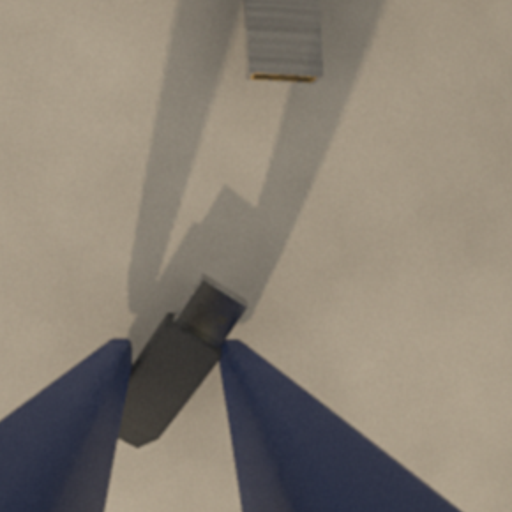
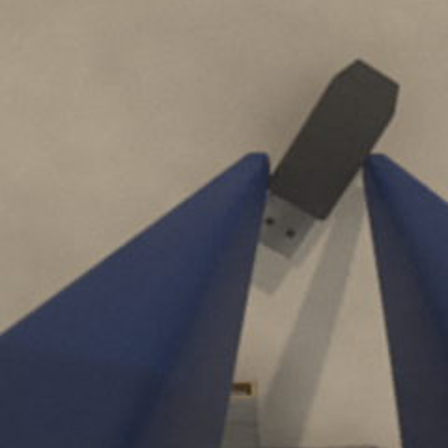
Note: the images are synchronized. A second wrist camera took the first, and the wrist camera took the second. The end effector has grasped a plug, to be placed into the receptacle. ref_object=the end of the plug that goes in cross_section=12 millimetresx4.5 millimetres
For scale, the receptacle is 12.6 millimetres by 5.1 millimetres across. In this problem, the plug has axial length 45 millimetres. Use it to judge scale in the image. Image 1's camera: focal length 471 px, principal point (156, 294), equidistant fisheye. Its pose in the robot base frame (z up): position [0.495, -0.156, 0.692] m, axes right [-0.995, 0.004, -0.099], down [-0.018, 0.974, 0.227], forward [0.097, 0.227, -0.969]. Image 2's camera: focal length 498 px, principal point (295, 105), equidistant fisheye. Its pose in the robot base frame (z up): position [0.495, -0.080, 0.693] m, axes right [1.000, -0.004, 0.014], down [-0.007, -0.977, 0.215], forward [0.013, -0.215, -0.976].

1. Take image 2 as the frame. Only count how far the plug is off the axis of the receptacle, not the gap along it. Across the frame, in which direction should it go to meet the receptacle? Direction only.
left
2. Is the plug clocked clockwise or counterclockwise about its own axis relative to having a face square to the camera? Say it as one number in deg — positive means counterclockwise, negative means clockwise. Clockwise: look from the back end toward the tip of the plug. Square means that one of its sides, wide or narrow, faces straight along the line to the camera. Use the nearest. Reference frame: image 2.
9
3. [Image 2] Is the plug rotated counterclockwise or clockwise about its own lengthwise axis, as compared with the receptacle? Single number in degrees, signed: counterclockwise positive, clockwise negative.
-3
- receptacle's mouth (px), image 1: (283, 77)
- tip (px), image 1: (225, 289)
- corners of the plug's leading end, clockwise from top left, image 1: (202, 272), (247, 300), (249, 307), (202, 278)
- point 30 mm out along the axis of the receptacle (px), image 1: (283, 219)
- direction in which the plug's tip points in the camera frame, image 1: [0.52, -0.80, -0.31]
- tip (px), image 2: (267, 243)
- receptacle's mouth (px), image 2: (228, 388)
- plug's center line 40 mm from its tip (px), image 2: (365, 92)
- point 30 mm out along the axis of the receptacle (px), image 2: (219, 301)
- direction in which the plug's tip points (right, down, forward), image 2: [-0.53, 0.84, 0.10]
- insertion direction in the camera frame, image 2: [0.00, 0.98, 0.22]
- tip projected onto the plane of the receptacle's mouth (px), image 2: (272, 387)
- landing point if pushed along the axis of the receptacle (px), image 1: (227, 76)
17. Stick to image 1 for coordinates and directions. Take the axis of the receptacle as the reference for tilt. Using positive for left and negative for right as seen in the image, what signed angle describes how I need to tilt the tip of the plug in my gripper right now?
32°
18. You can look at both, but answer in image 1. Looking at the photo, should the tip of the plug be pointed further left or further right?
It should be pointed further left.
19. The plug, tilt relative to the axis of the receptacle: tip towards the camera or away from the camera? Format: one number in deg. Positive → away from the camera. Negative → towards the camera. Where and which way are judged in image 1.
-1
